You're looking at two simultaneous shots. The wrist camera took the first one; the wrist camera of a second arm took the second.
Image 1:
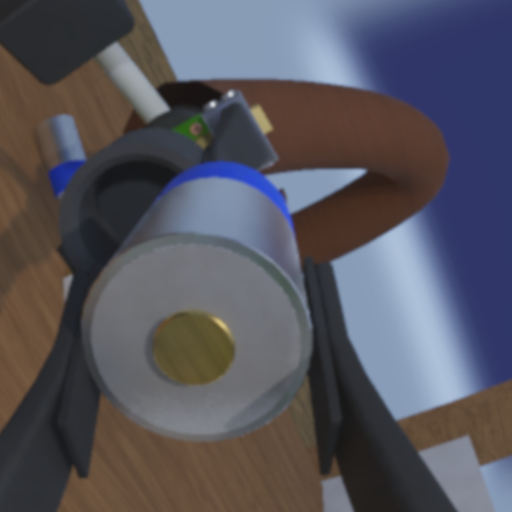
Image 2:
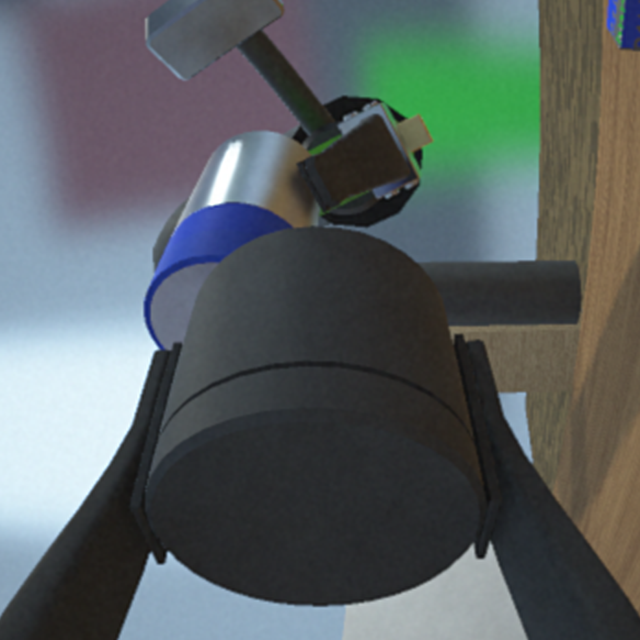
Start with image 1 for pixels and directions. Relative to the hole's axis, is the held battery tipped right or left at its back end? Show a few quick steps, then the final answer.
Leading end at (221,231)
50 mm back along its center line: (201,315)
If it were straight, that would be at (219,316)
The difference has a component of 18.4 px left
At about 6.41 px/mm, that's 18.4 / 6.41 = 2.9 mm
Its back end leans asin(2.9 / 50) = 3° that way, so its leading end points right
=> left
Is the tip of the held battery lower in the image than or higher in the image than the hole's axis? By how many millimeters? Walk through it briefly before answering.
Leading end at (221,231), hole at (138,224)
Gap along the axis ≈ 16.3 mm
Pushed straight in, it lands at (221,214)
Its miss has a component of 10.2 px toward the top of the picture
Scale that way ≈ 3.72 px/mm
Offset = 10.2 / 3.72 = 2.7 mm
=> 2.7 mm higher
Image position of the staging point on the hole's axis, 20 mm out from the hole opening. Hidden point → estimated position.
(127,246)
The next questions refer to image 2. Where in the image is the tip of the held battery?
(221,324)
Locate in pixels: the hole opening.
(318,339)
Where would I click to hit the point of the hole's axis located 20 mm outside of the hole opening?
(320,274)
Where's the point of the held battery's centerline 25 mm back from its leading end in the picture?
(241,255)
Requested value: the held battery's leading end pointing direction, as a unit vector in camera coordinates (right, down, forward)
[-0.04, 0.70, -0.72]
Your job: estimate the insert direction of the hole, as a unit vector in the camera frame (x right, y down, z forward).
[0.00, 0.67, -0.74]
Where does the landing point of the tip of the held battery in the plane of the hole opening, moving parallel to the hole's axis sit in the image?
(210,379)
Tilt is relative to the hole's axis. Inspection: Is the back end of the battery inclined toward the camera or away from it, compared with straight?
The back end is inclined 2° toward the camera.
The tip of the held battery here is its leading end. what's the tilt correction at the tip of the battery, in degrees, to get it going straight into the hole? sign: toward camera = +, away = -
+2°
